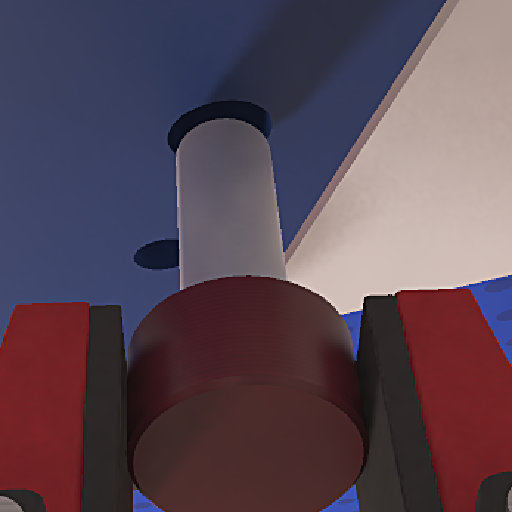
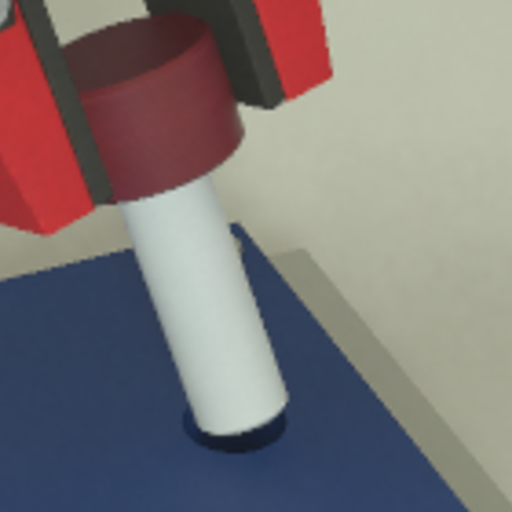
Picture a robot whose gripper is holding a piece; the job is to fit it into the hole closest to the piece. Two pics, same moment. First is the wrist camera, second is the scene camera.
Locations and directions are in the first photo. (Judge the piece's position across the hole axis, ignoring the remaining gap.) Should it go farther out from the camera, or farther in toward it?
Farther in toward the camera, 1.4 mm.
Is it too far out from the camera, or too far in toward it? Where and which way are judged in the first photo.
Too far out from the camera, 1.4 mm.
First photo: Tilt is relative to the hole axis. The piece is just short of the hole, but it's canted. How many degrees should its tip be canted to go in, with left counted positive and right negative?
+3.3°
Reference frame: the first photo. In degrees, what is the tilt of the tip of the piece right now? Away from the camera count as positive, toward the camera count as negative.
+21.4°
